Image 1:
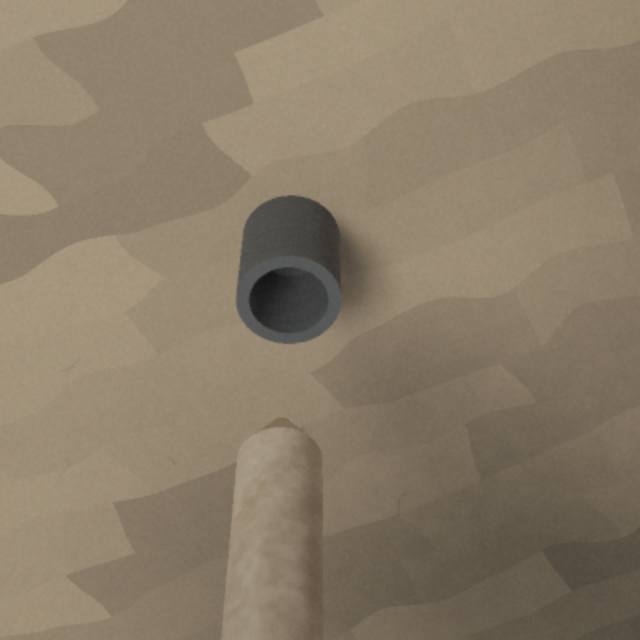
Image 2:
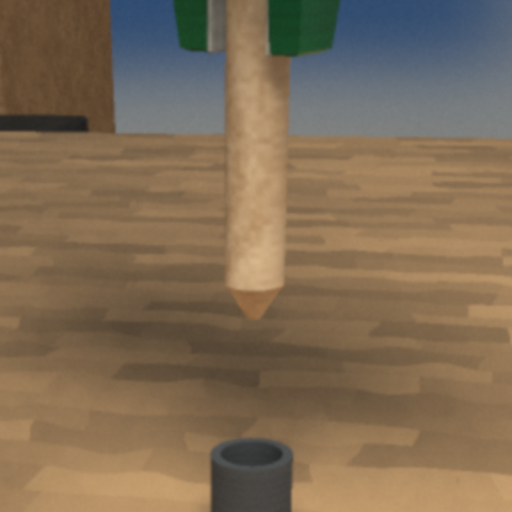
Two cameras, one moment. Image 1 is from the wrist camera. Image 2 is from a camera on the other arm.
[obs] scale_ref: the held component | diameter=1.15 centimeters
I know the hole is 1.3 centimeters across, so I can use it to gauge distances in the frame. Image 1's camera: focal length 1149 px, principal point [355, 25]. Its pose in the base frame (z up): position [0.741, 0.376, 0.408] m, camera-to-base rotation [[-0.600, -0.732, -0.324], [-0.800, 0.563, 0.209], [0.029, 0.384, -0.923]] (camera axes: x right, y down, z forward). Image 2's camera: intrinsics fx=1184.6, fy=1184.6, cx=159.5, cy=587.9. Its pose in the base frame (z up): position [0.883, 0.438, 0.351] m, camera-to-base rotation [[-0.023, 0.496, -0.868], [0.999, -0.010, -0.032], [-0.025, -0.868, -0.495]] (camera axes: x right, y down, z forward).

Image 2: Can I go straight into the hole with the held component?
Yes. It's lined up and straight, so slide it straight in.
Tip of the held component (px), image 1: [281, 424]
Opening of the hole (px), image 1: [288, 300]
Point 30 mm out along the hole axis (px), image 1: [283, 430]
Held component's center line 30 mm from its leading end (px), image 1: [273, 607]
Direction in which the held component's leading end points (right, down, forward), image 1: [-0.03, -0.39, 0.92]
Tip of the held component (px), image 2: [253, 317]
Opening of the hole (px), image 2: [251, 453]
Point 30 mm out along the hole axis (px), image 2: [253, 312]
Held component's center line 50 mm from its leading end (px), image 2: [258, 38]
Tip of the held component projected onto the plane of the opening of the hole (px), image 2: [251, 454]
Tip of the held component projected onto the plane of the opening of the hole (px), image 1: [286, 298]
